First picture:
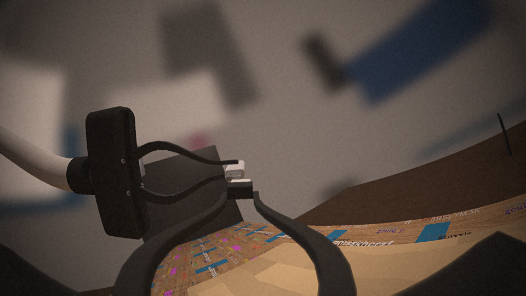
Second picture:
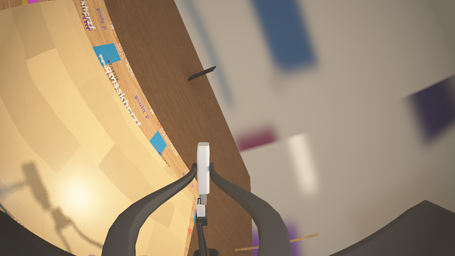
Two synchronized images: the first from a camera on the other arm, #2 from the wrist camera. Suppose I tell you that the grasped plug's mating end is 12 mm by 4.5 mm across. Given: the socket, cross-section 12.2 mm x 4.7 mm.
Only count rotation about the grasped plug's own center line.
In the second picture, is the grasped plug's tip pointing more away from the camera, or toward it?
away
